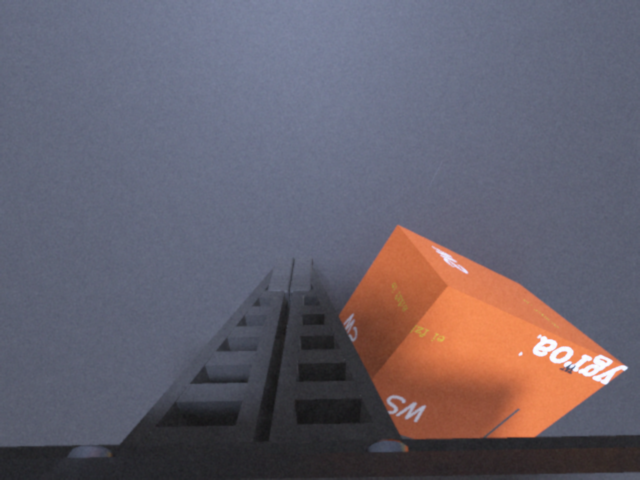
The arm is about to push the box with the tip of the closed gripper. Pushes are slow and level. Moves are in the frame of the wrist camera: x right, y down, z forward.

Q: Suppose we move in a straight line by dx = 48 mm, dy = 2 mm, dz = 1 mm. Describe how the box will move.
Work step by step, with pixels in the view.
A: The push goes from (295, 269) to (421, 274).
In the view, it goes mostly right.
The center of mass is at (445, 339). Projected to the push's height, it's at (437, 326).
The push's line passes above the center of mass.
Pushing right, above the center of mass, turns it clockwise.
Answer: It slides, and turns clockwise by about 25° (seen from above).

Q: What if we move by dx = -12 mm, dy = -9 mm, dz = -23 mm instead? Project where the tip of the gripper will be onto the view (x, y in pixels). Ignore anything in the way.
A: (245, 247)

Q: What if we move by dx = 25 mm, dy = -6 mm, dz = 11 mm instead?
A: (358, 253)
